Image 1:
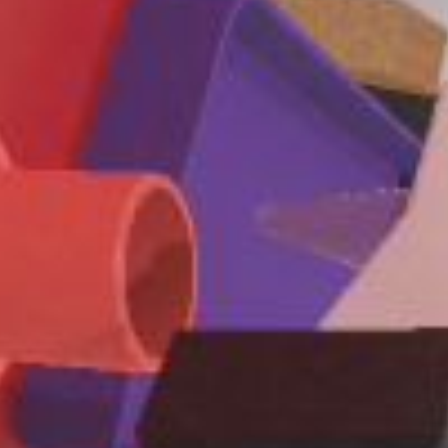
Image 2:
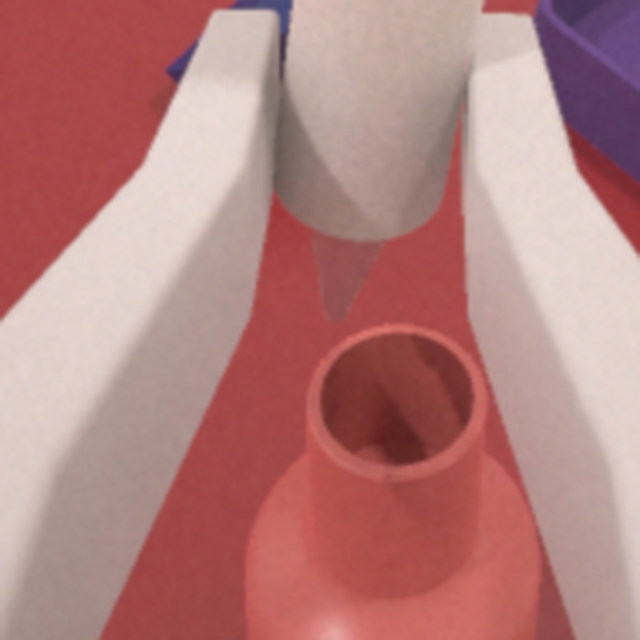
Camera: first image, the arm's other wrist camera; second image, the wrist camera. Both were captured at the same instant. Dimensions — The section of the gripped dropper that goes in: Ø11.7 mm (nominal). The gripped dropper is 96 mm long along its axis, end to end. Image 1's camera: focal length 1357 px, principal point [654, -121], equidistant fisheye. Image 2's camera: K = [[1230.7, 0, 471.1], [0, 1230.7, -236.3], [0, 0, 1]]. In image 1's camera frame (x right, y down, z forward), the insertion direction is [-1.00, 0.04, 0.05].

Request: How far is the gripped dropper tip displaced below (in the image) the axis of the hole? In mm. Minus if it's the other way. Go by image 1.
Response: -6.1
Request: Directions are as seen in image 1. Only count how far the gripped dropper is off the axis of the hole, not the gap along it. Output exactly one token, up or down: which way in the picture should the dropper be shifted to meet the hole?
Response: down
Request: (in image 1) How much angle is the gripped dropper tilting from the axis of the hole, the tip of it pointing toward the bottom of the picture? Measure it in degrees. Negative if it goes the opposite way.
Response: -6
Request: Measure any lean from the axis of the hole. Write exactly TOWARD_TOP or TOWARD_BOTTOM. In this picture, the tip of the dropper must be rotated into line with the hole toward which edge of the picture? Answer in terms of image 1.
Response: TOWARD_BOTTOM
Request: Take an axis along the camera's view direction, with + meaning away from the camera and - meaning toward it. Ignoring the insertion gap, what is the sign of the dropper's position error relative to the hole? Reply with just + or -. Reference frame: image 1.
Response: -
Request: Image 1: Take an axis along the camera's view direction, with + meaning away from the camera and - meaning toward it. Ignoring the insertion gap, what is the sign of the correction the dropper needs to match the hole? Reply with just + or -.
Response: +
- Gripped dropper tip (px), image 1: [258, 217]
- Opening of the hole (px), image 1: [160, 273]
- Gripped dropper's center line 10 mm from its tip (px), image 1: [354, 229]
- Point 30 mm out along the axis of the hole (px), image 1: [437, 280]
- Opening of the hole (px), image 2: [397, 395]
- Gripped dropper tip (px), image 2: [334, 314]
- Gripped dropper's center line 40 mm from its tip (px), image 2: [384, 23]
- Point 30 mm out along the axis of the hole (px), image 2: [401, 195]
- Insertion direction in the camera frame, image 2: [-0.04, 0.92, 0.39]
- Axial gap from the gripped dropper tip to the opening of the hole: 12.5 mm
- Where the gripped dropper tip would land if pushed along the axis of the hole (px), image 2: [335, 393]
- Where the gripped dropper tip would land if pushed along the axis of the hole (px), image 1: [146, 214]
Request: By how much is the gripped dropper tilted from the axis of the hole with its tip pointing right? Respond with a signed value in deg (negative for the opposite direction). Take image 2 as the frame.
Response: -7
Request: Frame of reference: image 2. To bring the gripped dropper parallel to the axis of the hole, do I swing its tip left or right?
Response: Right
